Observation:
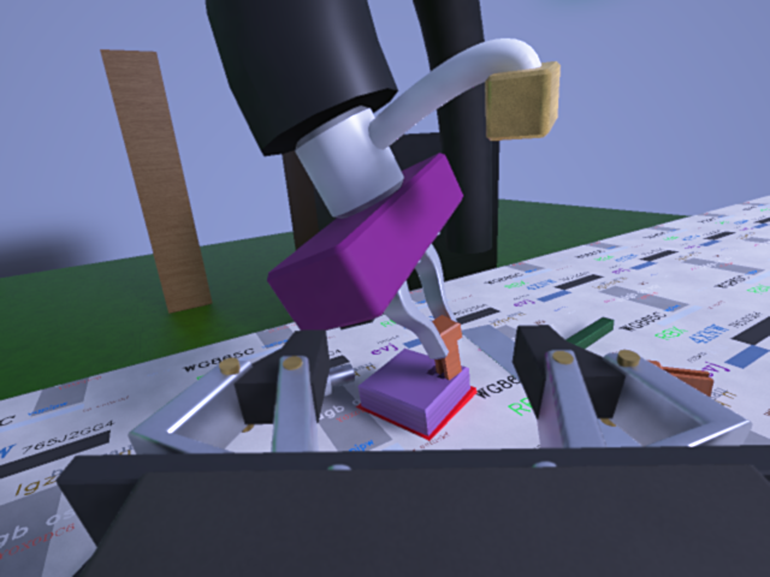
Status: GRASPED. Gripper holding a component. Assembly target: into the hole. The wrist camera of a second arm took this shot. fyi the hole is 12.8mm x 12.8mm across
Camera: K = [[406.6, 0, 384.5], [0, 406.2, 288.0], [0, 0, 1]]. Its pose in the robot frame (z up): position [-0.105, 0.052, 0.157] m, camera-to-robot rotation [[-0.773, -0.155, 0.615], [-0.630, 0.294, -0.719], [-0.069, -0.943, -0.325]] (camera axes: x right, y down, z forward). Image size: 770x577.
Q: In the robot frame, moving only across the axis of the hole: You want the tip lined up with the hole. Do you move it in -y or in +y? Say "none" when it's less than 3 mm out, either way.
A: none
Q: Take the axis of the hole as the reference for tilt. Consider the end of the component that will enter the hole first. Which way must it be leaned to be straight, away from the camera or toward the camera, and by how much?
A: Toward the camera, 5.8°
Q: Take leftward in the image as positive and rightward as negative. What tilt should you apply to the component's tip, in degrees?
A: 4.1°
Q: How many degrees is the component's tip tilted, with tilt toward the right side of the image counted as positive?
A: 4.1°
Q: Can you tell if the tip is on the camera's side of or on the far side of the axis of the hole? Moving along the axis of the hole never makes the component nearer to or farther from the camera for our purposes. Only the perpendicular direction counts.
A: camera's side
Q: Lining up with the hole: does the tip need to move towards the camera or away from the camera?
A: away
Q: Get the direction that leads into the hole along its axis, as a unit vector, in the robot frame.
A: [0.00, -0.09, -1.00]
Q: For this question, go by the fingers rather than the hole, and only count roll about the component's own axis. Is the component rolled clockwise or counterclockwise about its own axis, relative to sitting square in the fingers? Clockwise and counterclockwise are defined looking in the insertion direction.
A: clockwise
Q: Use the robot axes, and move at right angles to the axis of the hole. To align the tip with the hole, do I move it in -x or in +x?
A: +x
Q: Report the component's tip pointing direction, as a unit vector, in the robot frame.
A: [0.00, -0.21, -0.98]
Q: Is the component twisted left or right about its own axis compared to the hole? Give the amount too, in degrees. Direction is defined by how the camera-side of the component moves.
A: Hard to tell from this view: somewhere between 26.0 degrees left and 2.0 degrees right. I'd look again from closer, or from another side.
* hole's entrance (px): [439, 370]
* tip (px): [449, 371]
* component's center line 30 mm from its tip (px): [442, 333]
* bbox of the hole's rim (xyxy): [426, 363, 453, 378]
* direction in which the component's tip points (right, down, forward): [0.20, 0.86, 0.47]
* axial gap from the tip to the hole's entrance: 1 mm
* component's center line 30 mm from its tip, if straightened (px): [446, 330]
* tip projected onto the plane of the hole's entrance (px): [449, 373]
